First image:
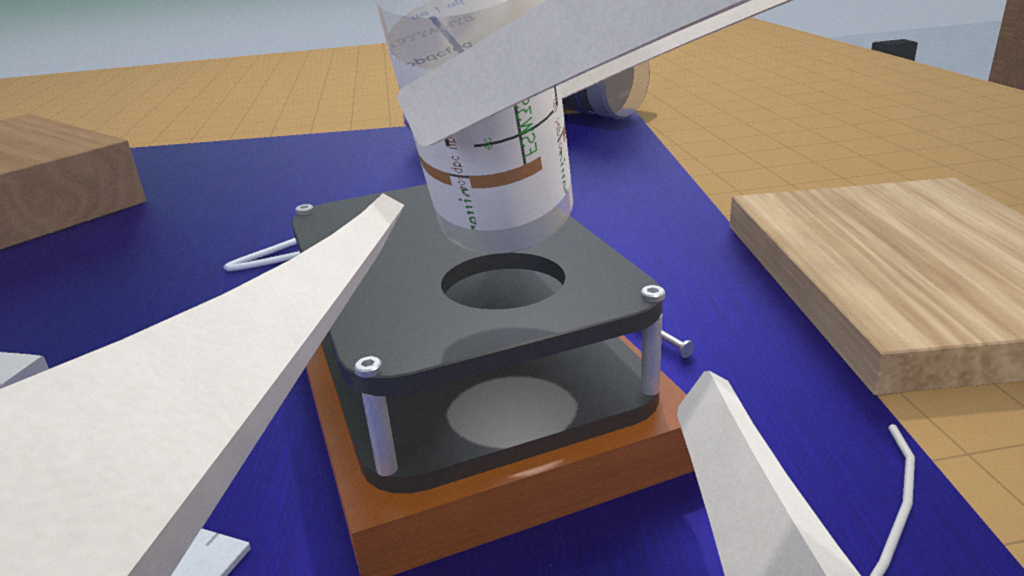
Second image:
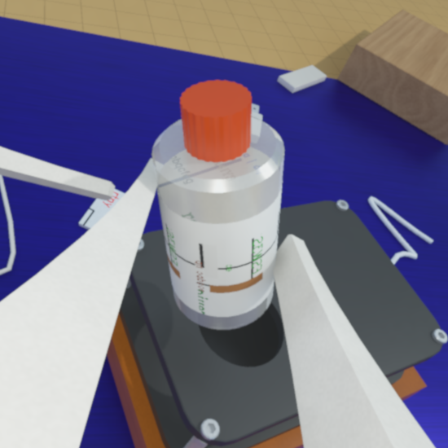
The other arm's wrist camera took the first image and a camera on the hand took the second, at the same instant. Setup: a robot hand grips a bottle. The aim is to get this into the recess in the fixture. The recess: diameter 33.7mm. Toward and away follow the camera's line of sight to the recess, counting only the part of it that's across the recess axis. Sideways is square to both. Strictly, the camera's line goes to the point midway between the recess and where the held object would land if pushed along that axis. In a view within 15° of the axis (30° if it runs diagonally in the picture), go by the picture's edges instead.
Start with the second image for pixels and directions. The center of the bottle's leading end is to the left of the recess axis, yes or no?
yes
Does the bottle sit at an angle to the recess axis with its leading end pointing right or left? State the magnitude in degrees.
18.0° right
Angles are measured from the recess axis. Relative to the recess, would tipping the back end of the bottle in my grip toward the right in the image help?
Yes
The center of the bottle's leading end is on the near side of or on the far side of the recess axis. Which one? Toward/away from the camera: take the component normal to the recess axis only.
near side
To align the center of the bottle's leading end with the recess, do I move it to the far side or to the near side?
far side
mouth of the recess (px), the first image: (503, 278)
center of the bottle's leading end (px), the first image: (506, 212)
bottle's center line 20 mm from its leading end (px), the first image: (492, 142)
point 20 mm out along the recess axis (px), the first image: (497, 209)
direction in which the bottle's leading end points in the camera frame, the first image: [0.15, 0.69, 0.71]
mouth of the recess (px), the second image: (241, 322)
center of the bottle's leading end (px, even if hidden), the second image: (223, 289)
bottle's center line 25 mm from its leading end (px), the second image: (221, 237)
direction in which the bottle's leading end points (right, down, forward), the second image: [0.06, 0.73, 0.68]
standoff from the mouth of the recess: 24.9 mm
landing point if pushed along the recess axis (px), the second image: (202, 325)
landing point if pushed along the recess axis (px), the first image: (512, 305)
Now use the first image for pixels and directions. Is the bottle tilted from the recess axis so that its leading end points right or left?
right
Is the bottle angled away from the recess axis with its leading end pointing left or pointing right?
right
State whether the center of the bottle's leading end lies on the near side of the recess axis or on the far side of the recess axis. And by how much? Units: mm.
15.1 mm to the near side
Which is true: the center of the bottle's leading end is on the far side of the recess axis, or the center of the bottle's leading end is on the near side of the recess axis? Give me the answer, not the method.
near side
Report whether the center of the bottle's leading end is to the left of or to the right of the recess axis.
right
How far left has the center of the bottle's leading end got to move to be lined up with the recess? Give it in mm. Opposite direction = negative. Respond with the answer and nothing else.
2.0
